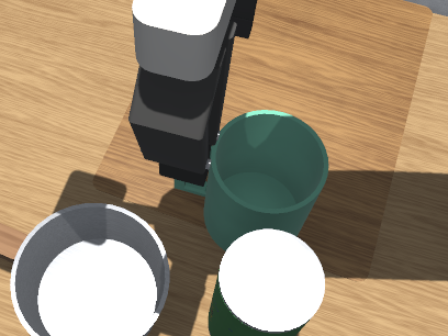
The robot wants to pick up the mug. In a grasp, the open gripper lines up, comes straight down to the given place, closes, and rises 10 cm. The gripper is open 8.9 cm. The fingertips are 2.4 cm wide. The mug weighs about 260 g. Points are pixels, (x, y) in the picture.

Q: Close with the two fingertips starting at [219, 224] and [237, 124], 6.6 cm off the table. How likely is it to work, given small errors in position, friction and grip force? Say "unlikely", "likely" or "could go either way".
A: could go either way
